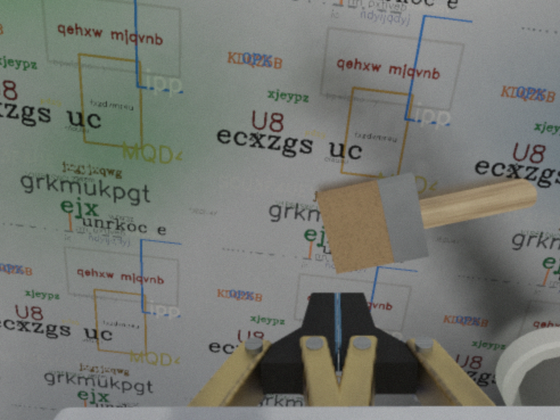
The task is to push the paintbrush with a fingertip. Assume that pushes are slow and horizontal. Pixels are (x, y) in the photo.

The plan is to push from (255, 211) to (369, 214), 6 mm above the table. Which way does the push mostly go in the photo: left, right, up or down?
right

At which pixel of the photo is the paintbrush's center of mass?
(405, 218)

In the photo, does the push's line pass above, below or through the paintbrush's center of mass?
Through it

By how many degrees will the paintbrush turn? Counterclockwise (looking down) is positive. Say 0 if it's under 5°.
0
